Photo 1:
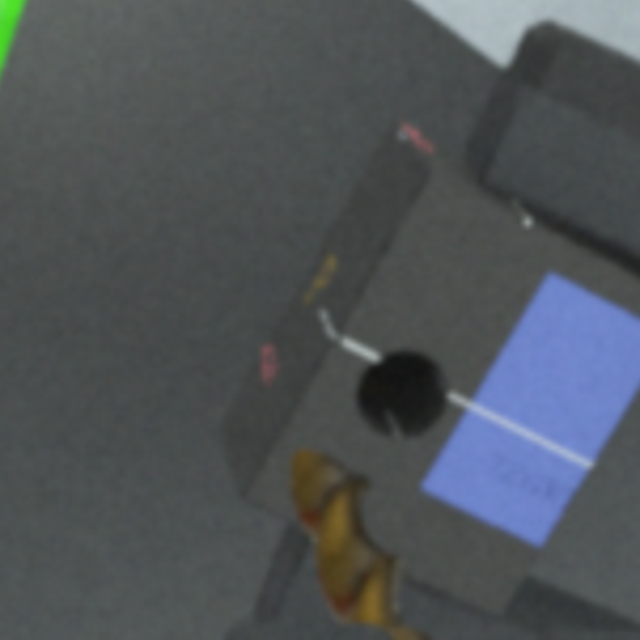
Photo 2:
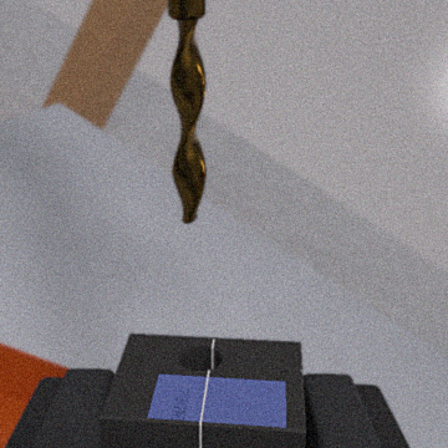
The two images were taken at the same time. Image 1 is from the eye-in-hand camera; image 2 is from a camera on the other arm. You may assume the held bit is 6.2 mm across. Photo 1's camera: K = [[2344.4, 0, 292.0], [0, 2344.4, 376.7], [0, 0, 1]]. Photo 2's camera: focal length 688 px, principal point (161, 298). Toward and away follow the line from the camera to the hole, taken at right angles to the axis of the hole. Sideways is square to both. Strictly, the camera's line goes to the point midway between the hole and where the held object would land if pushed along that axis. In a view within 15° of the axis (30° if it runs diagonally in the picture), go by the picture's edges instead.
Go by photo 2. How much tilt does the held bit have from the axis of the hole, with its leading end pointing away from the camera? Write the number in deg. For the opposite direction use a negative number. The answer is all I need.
0

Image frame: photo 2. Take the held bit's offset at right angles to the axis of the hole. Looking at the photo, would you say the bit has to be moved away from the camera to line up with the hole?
No

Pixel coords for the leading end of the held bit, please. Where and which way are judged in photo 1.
(324, 473)

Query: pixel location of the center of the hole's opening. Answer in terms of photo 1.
(402, 394)

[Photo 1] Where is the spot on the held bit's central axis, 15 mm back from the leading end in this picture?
(353, 549)

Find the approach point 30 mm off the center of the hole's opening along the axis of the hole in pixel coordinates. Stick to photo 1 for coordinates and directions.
(468, 525)

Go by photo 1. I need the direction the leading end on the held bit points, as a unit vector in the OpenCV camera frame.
[-0.12, -0.32, 0.94]

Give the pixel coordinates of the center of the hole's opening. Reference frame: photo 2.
(200, 358)

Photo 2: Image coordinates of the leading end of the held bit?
(189, 217)

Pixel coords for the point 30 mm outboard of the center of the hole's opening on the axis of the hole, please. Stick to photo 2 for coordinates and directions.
(199, 207)

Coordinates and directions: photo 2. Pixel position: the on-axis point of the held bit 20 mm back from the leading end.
(188, 107)

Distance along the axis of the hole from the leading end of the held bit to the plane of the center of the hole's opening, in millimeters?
24.0 mm

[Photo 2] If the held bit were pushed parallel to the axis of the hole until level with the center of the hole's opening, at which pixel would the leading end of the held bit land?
(191, 330)

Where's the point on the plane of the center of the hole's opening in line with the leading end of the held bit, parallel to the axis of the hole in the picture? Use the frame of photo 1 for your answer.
(287, 373)

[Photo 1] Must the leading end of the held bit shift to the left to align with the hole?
No

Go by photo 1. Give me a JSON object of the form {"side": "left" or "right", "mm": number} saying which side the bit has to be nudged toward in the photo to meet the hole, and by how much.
{"side": "right", "mm": 8.5}
